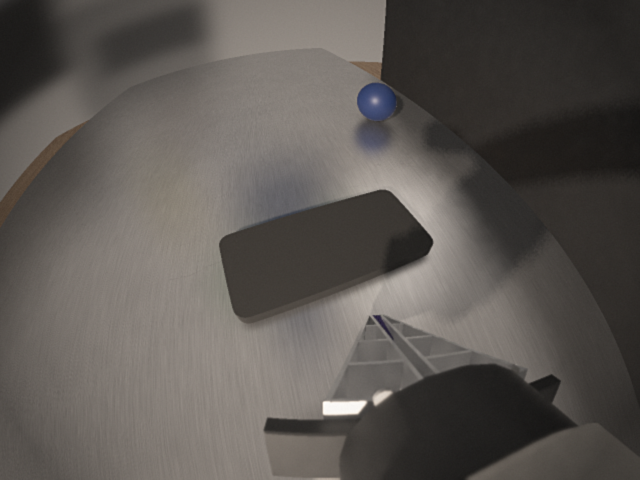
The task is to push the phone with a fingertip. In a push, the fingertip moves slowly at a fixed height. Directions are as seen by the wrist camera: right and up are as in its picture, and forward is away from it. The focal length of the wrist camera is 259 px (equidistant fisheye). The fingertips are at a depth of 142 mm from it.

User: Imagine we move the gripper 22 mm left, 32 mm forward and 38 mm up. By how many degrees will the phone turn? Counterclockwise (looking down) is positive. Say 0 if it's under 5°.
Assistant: 0
